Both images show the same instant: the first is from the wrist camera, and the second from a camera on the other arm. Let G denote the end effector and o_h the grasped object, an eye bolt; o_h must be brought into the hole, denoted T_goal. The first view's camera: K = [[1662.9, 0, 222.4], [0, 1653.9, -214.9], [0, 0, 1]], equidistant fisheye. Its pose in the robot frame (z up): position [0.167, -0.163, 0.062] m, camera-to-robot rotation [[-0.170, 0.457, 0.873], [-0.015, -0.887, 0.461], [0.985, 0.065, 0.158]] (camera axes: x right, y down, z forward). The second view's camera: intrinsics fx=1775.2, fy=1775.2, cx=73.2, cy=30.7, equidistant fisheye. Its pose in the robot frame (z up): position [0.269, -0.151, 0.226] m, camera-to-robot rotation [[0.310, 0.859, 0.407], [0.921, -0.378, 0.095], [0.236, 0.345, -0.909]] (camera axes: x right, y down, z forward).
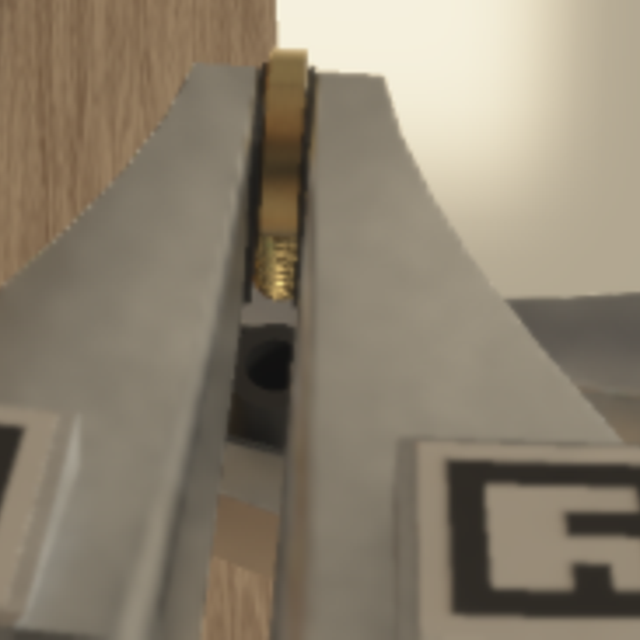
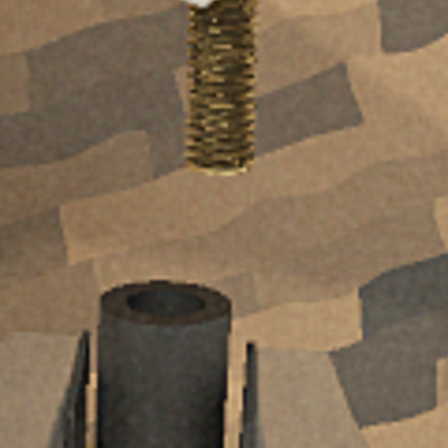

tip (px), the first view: (280, 279)
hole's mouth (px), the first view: (275, 365)
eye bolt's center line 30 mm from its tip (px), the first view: (284, 114)
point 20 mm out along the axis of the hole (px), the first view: (279, 271)
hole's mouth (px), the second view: (165, 302)
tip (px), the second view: (219, 166)
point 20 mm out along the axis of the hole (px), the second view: (174, 72)
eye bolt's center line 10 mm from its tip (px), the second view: (222, 48)
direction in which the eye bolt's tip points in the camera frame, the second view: [0.00, 0.98, 0.19]
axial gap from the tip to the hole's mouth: 12.0 mm
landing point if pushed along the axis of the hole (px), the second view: (213, 302)
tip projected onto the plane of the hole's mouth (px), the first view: (277, 334)

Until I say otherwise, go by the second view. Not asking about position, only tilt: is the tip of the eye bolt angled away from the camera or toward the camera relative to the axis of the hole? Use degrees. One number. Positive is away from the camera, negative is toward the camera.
-0.4

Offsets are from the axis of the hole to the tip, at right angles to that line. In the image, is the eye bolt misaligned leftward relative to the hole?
No
